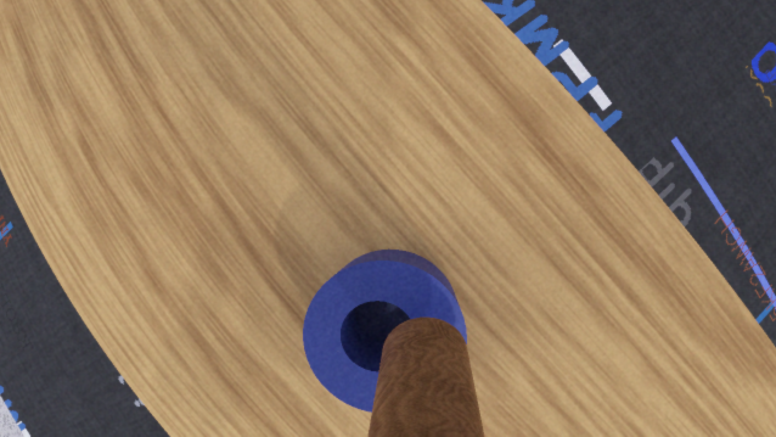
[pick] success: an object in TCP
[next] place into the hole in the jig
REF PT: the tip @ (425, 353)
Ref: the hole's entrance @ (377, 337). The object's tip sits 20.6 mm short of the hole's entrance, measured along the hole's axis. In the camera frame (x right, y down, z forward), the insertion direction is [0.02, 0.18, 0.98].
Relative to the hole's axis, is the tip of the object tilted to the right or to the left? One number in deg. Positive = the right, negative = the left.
-1

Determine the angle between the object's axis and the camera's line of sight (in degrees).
27

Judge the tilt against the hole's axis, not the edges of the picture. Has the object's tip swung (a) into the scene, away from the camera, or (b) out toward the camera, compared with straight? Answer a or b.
b

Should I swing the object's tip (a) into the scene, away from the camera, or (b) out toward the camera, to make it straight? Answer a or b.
a

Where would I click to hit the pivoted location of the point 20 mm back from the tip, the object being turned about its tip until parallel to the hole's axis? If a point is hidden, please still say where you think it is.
(425, 373)

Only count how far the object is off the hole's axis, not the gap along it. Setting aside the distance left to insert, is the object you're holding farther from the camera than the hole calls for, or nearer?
Nearer

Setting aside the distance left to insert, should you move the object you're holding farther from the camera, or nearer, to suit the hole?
Farther

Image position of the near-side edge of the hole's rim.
(383, 301)

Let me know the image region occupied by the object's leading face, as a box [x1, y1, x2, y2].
[387, 319, 462, 384]

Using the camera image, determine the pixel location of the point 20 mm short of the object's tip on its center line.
(425, 383)
